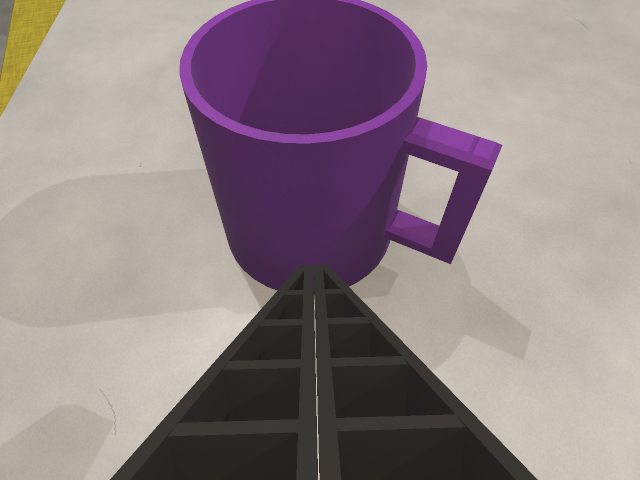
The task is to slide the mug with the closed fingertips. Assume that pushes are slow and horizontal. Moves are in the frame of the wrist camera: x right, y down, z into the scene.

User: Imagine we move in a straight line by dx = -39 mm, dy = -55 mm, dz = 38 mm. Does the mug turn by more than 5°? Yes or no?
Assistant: Yes

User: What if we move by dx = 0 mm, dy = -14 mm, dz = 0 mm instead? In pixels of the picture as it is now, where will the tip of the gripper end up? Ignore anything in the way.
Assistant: [314, 236]
